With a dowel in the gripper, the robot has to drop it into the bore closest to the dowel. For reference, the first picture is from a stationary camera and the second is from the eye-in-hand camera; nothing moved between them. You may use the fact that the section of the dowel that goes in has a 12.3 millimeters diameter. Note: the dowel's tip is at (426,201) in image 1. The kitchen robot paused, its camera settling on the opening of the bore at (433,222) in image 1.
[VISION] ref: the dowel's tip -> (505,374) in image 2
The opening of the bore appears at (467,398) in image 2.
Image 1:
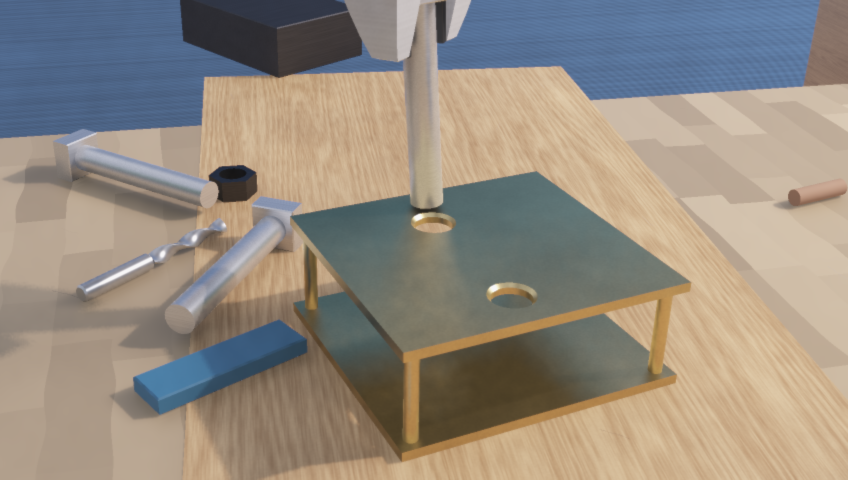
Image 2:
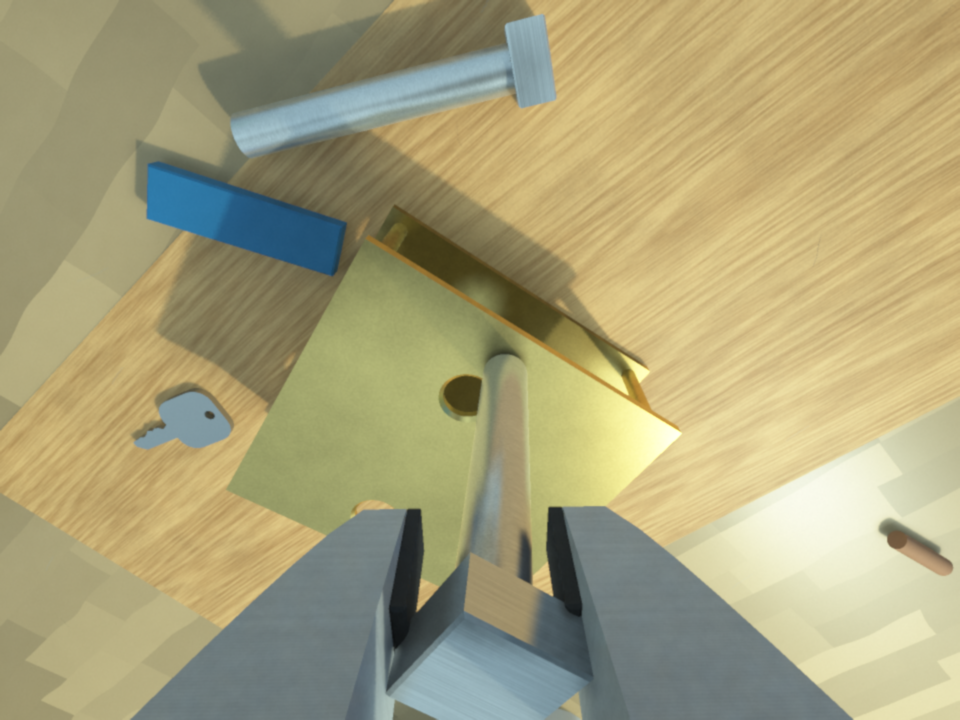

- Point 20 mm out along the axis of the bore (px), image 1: (435,172)
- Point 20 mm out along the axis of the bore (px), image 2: (462,441)
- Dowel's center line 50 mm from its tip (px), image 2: (498,492)
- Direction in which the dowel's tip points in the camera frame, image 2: [0.06, -0.41, 0.91]
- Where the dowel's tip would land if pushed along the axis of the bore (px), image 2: (505,371)
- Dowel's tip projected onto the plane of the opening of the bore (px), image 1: (426,205)

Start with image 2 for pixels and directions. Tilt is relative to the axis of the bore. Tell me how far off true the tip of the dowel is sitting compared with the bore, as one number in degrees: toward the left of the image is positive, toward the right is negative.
-2°

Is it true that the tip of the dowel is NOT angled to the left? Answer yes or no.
yes

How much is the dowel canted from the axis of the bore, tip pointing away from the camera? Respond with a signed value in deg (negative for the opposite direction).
+3

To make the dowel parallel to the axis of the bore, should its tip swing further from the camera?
No

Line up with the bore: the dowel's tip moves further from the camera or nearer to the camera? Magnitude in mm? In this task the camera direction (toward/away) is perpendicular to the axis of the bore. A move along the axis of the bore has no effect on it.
Further, 10 mm

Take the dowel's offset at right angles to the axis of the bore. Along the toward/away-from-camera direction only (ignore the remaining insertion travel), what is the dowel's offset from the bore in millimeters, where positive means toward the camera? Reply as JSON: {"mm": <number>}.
{"mm": 10}

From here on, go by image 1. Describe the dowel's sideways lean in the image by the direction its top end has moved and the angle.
Left, 4°

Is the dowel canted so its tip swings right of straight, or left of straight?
Right

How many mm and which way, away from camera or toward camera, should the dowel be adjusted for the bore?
14 mm toward the camera.

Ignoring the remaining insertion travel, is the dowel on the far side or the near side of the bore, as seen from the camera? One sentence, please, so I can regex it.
It is on the far side.

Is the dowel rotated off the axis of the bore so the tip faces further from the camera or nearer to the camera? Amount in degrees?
0°
